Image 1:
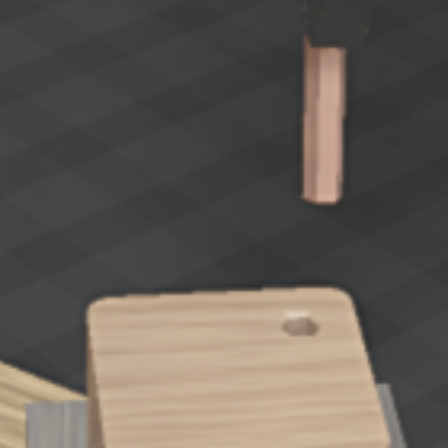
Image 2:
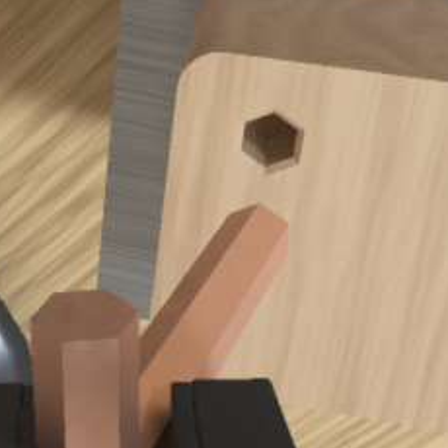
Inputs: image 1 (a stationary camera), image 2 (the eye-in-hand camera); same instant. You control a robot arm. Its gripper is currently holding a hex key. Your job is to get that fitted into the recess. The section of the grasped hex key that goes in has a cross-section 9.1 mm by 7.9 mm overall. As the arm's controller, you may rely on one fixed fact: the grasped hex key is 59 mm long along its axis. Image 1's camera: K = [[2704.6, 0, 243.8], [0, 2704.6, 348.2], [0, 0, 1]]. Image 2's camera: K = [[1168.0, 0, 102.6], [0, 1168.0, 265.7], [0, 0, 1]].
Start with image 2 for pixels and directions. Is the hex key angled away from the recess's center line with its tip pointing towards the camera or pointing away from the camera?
away
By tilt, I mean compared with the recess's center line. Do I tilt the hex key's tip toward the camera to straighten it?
Yes.
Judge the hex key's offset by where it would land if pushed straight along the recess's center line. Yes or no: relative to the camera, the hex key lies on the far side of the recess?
No
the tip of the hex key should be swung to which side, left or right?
left
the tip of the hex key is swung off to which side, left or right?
right
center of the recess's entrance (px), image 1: (300, 323)
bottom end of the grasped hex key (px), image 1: (322, 198)
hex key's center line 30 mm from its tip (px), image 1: (324, 73)
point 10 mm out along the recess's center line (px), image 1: (302, 288)
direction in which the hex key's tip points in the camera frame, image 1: [-0.01, 0.93, 0.36]
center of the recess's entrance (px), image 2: (268, 142)
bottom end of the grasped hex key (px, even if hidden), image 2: (259, 232)
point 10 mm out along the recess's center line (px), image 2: (265, 172)
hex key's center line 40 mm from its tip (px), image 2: (147, 403)
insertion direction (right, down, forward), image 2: [0.16, -0.52, 0.84]
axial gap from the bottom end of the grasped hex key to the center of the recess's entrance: 34.8 mm
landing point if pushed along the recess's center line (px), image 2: (271, 120)
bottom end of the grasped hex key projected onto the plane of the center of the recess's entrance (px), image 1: (316, 322)
